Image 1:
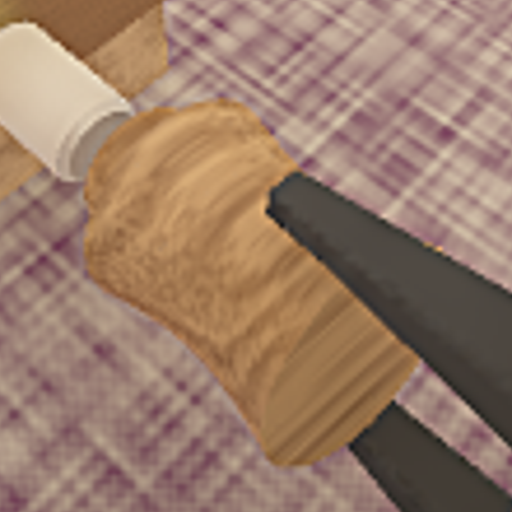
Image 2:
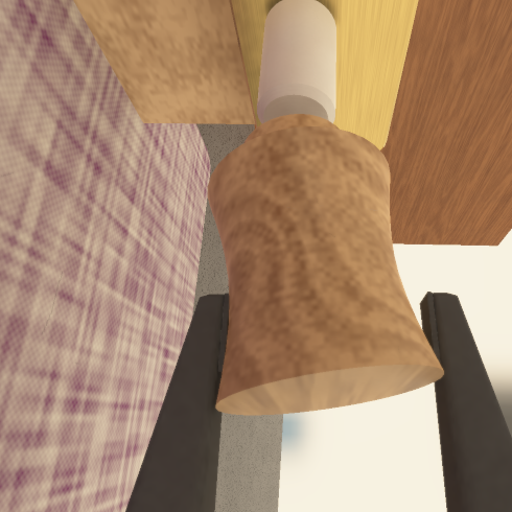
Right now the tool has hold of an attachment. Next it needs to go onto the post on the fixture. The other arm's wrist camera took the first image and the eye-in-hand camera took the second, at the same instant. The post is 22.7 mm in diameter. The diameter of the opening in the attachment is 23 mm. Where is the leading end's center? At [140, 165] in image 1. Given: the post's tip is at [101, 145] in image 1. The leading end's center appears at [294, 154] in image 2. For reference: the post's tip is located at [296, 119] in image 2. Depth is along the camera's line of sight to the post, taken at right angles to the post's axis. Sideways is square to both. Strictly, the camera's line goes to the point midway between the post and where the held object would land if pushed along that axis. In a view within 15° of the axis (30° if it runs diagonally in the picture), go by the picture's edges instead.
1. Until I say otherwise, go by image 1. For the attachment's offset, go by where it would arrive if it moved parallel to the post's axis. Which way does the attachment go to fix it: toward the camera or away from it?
Toward the camera, 1.1 mm.

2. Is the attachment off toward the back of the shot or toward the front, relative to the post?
Toward the back

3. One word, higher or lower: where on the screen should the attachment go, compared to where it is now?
lower

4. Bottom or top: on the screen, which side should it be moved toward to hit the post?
bottom

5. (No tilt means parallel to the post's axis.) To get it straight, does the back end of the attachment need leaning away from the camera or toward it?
Away from the camera
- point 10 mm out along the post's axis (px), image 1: [131, 171]
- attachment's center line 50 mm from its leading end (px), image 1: [296, 300]
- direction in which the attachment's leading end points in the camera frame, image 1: [-0.65, -0.42, 0.63]
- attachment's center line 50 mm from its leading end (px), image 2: [319, 319]
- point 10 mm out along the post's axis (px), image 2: [294, 148]
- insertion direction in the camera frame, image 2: [0.03, -0.94, 0.35]
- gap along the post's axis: 10.1 mm
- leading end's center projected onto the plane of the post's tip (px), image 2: [295, 125]
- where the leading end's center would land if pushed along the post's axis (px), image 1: [110, 139]
